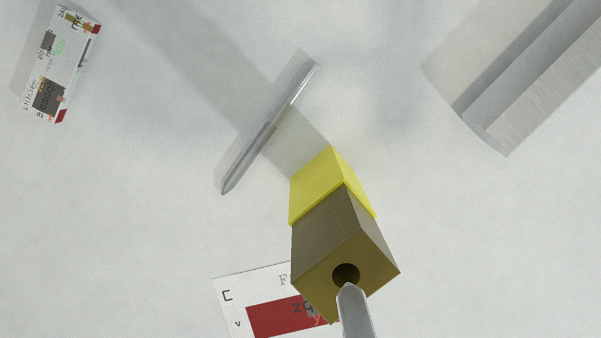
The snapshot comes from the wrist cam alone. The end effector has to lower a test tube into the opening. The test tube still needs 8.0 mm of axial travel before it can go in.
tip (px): [347, 285]
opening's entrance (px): [346, 276]
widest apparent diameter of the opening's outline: 28 px
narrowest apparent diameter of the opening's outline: 26 px
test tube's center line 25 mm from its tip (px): [358, 332]
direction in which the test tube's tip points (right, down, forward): [-0.01, -0.25, 0.97]
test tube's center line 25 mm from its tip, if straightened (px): [358, 332]
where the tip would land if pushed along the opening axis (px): [345, 273]
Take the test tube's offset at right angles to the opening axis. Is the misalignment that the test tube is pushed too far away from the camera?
No
